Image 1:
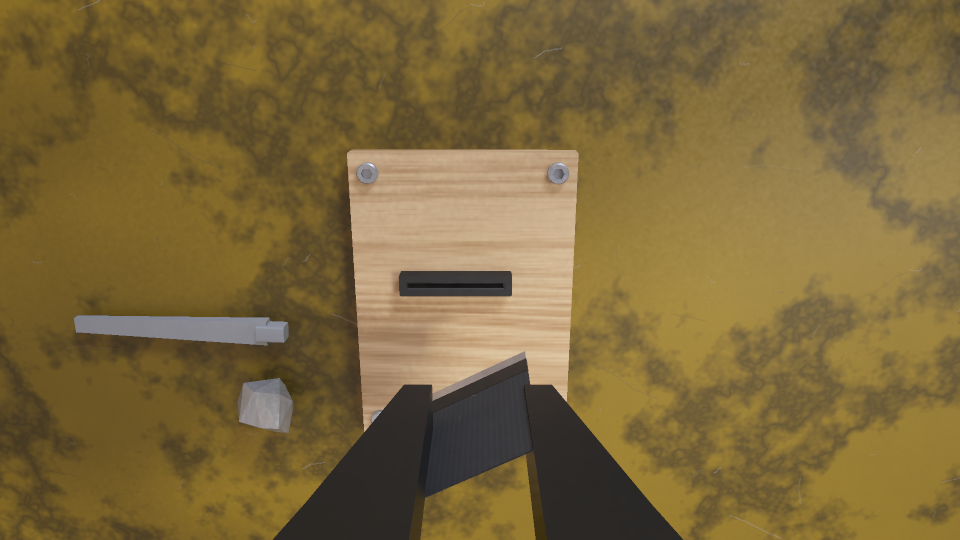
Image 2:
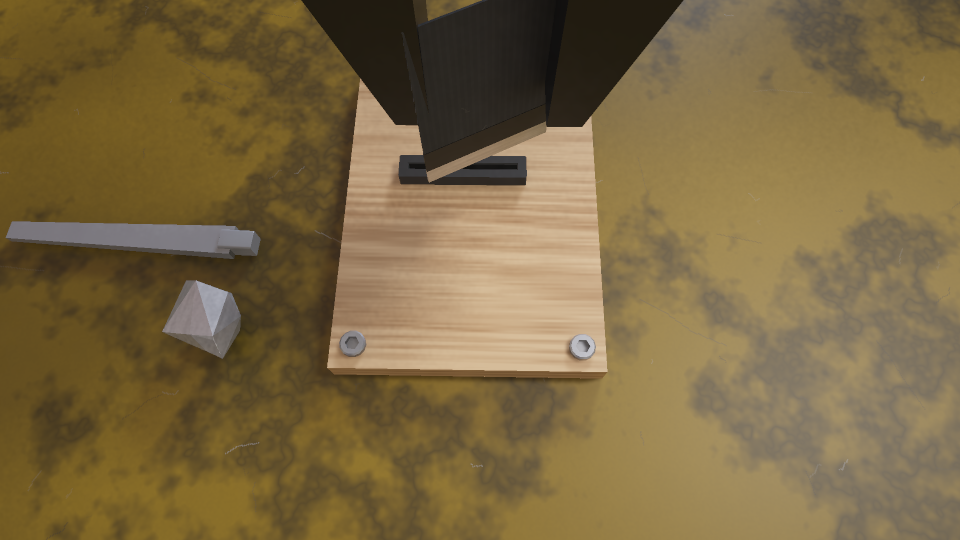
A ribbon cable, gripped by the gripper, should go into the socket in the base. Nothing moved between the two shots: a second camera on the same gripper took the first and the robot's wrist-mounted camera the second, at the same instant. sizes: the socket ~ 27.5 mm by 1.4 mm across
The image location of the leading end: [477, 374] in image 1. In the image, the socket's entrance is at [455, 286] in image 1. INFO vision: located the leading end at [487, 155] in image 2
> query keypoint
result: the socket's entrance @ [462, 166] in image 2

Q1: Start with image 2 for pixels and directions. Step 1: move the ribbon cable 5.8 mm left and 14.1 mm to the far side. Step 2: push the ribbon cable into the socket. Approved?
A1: No. Turn the ribbon cable 27° clockwise, as seen from its back end. Then make that move, and slide it straight in.
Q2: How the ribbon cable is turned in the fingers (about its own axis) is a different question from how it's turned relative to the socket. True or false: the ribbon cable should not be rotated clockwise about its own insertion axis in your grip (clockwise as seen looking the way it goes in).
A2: False
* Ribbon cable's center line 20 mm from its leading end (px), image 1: [476, 416]
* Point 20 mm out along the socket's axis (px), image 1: [452, 312]
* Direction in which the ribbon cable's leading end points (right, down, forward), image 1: [0.01, -0.28, 0.96]
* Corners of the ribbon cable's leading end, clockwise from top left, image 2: [430, 179], [542, 130], [543, 133], [431, 181]
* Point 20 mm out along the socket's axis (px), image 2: [459, 119]
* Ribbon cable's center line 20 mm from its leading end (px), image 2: [487, 93]
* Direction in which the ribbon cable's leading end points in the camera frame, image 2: [0.02, 0.40, 0.92]
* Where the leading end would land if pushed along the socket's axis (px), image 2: [487, 214]
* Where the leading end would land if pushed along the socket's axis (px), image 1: [478, 330]
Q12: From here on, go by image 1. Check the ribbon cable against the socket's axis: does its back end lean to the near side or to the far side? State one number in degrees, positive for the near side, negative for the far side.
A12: 1
